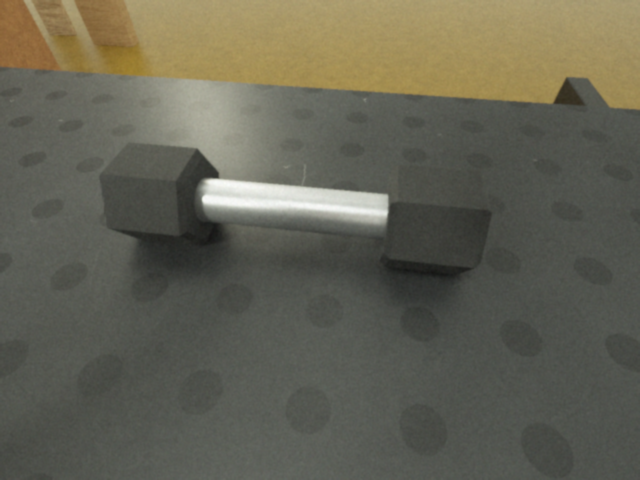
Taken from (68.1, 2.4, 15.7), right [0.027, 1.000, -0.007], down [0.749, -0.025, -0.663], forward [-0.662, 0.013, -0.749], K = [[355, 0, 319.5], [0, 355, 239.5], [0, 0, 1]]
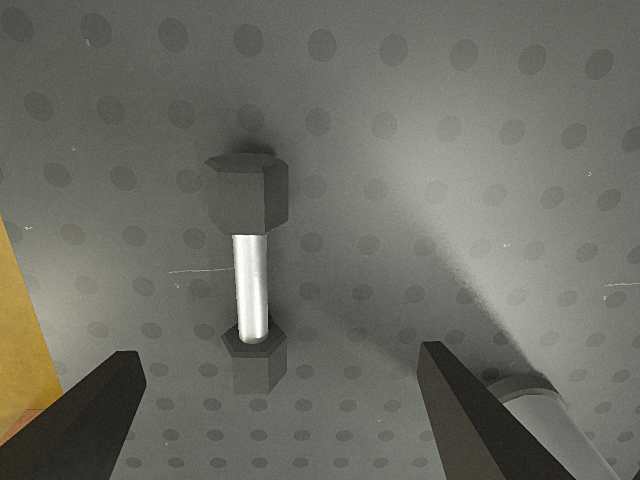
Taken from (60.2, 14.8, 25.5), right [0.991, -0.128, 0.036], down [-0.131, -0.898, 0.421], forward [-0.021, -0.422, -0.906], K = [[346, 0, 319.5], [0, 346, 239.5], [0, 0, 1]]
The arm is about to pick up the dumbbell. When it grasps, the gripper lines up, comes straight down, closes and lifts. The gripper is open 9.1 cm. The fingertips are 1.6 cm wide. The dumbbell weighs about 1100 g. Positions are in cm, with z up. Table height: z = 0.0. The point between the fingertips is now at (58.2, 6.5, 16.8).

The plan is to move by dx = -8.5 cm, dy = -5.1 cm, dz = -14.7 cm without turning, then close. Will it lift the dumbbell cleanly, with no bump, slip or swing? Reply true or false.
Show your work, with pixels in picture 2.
Open fingertips: (139, 286) and (256, 283)
Their height above the table: 2.1 cm
Way in: a finger hits the dumbbell at (253, 286).
Answer: false

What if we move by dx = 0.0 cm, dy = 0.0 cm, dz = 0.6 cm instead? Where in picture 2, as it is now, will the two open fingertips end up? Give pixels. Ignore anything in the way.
(133, 382) and (424, 372)

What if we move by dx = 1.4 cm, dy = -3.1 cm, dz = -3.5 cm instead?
(228, 356) and (426, 350)

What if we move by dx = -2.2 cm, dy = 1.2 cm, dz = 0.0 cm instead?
(61, 347) and (350, 338)

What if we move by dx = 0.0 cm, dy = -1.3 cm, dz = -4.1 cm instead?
(192, 319) and (392, 314)
